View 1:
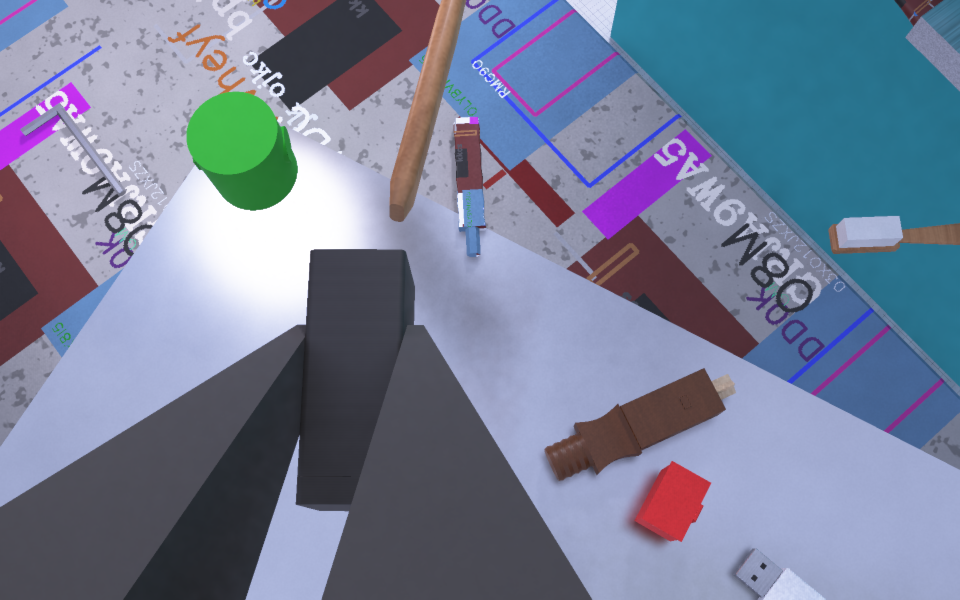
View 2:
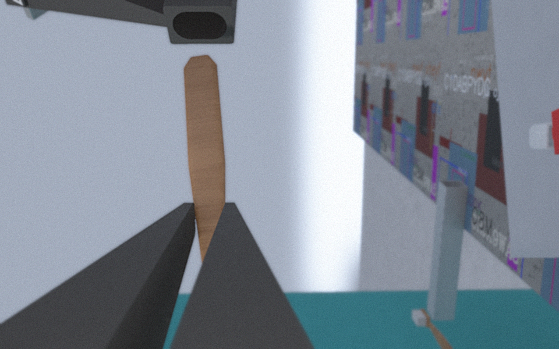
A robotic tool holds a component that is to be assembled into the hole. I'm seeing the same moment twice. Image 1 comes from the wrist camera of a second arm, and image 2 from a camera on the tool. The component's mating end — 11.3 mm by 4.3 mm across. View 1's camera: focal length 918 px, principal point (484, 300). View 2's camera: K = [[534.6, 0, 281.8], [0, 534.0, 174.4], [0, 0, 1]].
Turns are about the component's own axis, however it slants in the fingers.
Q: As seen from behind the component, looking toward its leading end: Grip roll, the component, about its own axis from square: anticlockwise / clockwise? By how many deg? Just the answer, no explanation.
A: Anticlockwise, 4 deg

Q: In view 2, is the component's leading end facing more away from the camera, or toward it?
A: Away
